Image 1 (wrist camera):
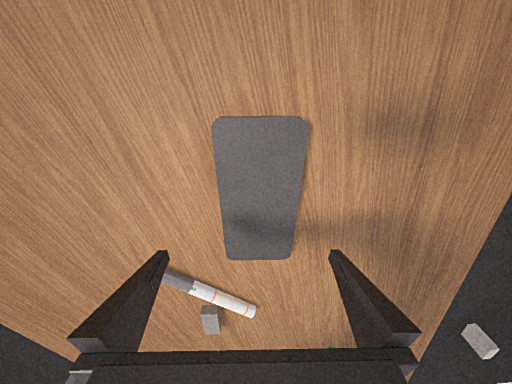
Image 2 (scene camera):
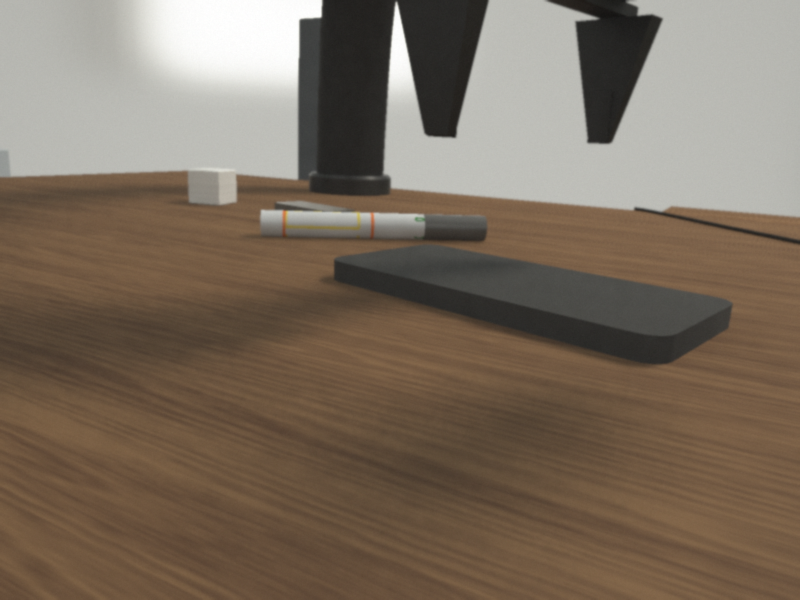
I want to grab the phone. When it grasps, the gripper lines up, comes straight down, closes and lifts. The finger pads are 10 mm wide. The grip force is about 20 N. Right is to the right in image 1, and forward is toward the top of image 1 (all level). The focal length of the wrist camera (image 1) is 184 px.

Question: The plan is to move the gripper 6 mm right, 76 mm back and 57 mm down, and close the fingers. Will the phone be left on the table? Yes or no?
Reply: Yes

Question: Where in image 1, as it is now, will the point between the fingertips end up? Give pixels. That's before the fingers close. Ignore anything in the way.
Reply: (256, 260)
